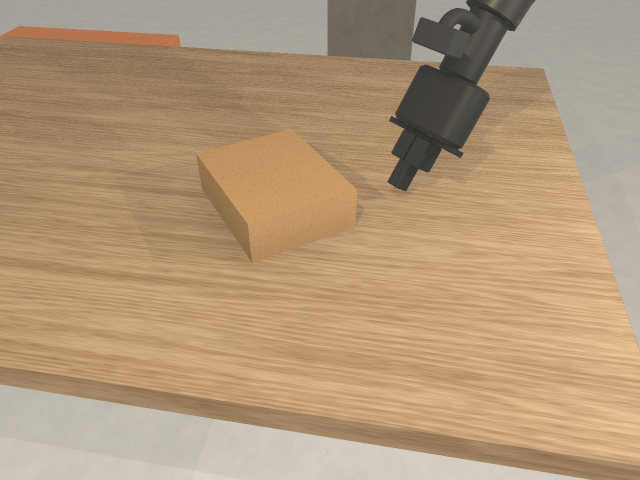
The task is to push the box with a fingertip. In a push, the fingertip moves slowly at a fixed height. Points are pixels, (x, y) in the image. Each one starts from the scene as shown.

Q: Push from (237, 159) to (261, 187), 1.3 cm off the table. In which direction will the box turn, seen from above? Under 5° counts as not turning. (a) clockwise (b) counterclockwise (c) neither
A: c

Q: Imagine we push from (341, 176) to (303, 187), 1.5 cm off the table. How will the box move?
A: It slides along with almost no turn.
